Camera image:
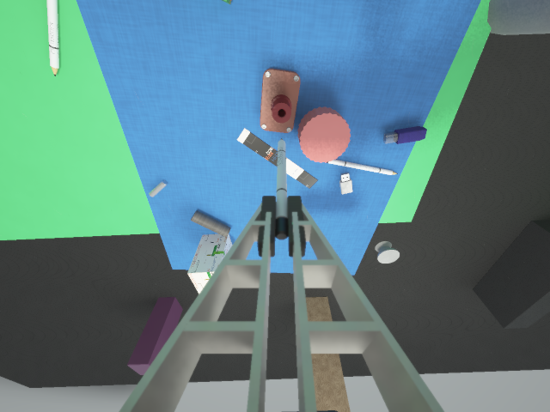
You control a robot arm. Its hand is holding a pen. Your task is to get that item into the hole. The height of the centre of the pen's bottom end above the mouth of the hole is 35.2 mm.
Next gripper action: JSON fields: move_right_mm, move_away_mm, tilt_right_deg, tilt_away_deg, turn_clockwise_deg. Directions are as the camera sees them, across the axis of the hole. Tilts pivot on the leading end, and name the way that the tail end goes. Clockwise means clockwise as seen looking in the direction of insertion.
{"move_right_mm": 1.3, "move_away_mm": -14.8, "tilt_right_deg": 1, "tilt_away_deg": -4, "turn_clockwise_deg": 0}
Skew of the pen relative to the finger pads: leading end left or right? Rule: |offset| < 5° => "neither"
neither
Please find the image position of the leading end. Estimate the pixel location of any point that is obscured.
[281, 138]
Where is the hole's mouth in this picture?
[281, 113]
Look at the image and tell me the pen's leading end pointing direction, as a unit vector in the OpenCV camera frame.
[0.00, -0.64, 0.77]
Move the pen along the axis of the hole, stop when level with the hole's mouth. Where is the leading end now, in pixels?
[281, 127]
